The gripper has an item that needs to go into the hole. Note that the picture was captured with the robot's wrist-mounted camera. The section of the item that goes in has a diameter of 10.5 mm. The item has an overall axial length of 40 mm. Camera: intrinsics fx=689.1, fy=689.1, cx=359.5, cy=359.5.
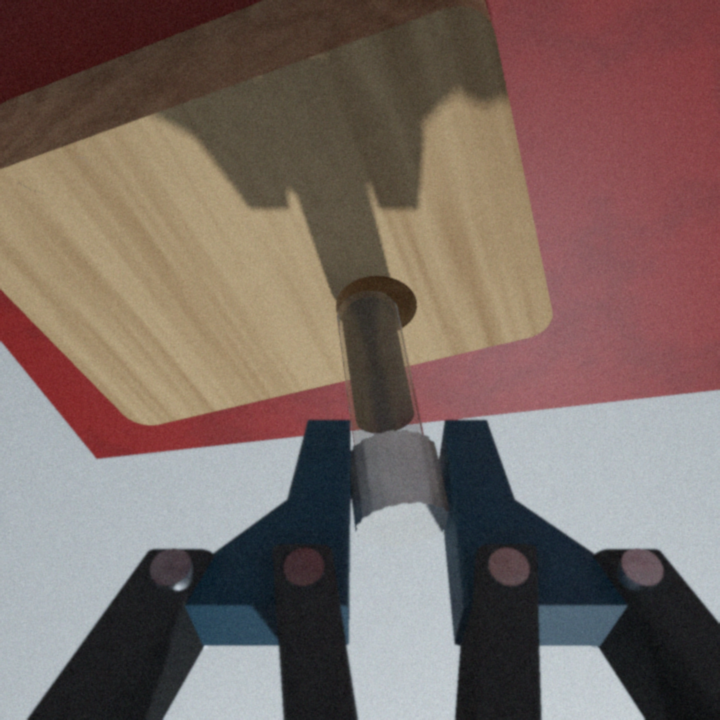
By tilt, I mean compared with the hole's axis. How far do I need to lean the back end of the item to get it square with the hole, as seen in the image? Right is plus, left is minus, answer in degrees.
-7°
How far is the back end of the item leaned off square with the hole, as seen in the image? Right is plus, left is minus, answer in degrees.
7°
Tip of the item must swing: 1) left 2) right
2
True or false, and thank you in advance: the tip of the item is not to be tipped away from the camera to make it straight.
False
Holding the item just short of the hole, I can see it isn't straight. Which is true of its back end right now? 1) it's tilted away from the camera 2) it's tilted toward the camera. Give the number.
1
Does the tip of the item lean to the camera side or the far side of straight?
It leans to the camera side, by 4°.
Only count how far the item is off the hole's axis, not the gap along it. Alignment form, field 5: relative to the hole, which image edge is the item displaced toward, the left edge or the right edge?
Left edge
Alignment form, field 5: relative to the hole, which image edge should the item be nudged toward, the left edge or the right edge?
Right edge
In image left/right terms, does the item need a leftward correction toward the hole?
No
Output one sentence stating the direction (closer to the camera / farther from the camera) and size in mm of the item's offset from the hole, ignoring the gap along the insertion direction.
The item is 1 mm closer to the camera.
